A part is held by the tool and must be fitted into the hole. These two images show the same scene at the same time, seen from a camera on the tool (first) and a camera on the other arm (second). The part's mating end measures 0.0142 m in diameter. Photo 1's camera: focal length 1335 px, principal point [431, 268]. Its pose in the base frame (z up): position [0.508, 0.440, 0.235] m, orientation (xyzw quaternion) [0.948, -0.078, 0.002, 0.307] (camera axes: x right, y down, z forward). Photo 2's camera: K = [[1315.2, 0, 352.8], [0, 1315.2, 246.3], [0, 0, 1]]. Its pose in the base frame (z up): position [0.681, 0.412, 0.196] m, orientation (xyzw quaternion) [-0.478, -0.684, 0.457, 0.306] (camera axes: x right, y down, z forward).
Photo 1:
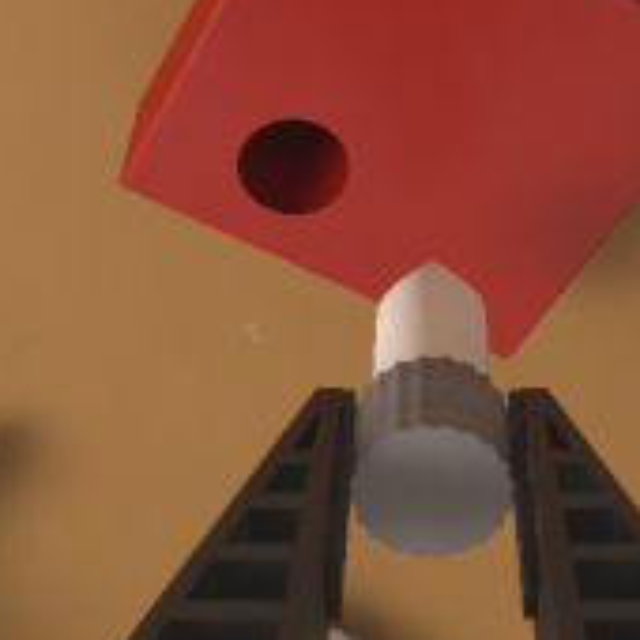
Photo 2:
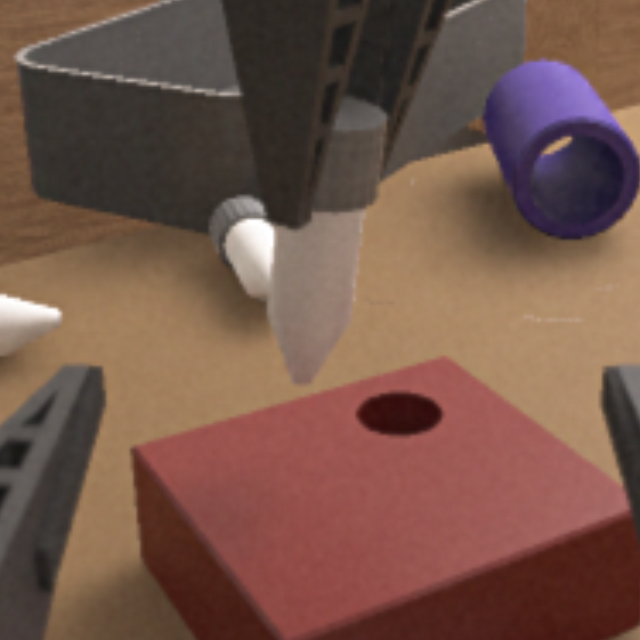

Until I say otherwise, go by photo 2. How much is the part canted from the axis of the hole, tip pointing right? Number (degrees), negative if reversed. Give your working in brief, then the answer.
Tip at [301, 380]
30 mm back along its center line: [319, 220]
If it were straight, that would be at [295, 218]
The difference has a component of 24.0 px right
At about 6.15 px/mm, that's 24.0 / 6.15 = 3.9 mm
Its back end leans asin(3.9 / 30) = 7° that way, so its tip points left
Answer: -7
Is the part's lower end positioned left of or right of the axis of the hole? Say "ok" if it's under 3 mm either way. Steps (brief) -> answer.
Tip at [301, 380], hole at [399, 413]
Gap along the axis ≈ 14.0 mm
Pushed straight in, it lands at [304, 450]
Its miss has a component of 96.0 px left
Scale that way ≈ 5.55 px/mm
Offset = 96.0 / 5.55 = 17.3 mm
Answer: Left
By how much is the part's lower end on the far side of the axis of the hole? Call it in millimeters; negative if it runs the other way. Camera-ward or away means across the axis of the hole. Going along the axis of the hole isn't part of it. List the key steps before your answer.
Photo 2: tip at [301, 380], hole at [399, 413]
Photo 1: tip at [431, 272], hole at [293, 168]
Let g be the gap along the axis, d the offset away from photo 2's camera, and s the offset to the right in photo 2
s ≈ -17.3 mm
In photo 2 it looks 5.6 mm out along the axis: 0.86 g + 0.51 d + 0.02 s = 5.6
In photo 1 it looks 19.9 mm across the axis (right is positive): -0.81 d - 0.59 s = 19.9
Solving: g = 14.0 mm, d = -12.0 mm
Answer: -12.0
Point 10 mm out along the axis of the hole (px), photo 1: [291, 206]
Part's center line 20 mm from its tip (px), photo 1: [431, 350]
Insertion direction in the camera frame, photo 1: [-0.05, -0.58, 0.81]
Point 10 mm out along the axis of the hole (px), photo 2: [399, 365]
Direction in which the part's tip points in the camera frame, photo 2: [-0.11, 0.91, 0.40]
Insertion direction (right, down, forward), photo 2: [0.02, 0.92, 0.39]
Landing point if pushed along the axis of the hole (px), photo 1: [426, 217]
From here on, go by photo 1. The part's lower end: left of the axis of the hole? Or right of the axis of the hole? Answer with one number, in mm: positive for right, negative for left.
+19.1
